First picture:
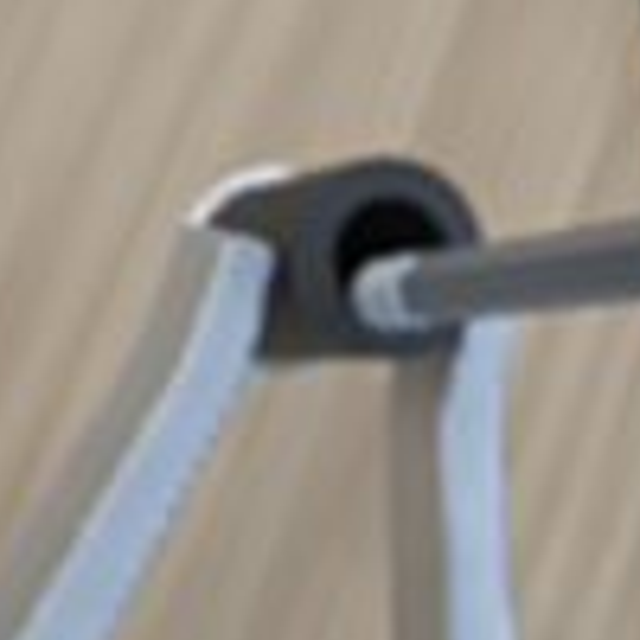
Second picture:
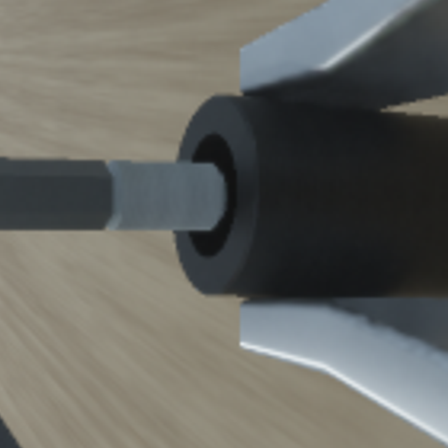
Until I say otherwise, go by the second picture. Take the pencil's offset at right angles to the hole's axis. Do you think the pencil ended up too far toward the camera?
Yes
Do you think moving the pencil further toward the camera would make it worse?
Yes
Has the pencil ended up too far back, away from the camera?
No
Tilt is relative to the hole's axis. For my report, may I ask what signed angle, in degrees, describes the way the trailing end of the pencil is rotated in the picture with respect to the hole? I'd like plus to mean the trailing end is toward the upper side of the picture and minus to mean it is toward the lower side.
-2°
